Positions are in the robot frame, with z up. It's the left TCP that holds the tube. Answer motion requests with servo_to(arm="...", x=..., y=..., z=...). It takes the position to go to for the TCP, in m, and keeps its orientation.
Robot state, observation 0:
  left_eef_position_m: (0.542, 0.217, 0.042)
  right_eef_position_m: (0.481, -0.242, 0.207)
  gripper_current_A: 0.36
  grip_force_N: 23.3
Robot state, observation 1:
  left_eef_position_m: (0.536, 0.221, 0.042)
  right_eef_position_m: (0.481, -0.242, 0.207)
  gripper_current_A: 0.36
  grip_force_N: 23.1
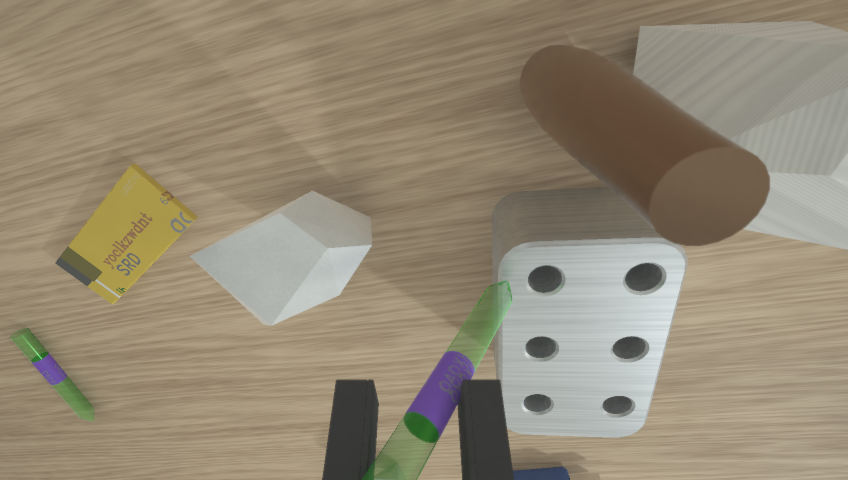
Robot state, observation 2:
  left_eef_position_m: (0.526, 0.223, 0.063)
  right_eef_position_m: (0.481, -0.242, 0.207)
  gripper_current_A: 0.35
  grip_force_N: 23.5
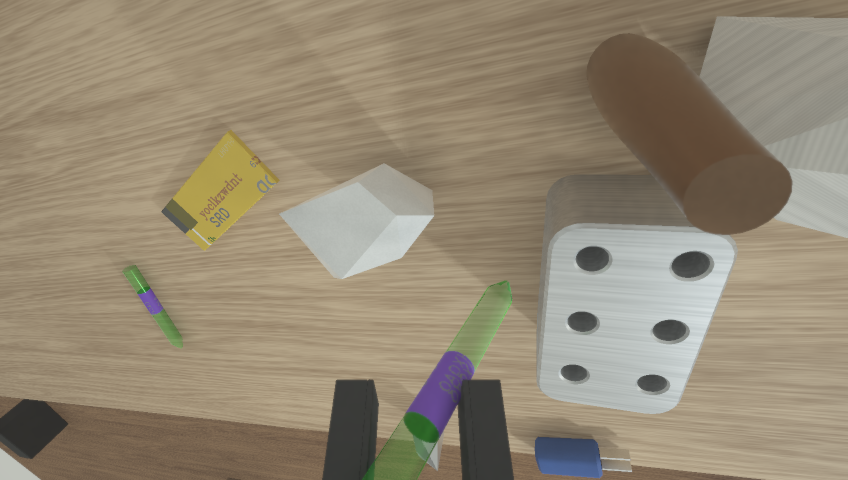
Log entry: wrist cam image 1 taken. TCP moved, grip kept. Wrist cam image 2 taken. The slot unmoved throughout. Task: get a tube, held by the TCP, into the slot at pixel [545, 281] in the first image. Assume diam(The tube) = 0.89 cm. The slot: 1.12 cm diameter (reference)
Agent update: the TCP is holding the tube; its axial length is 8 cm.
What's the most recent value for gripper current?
0.35 A
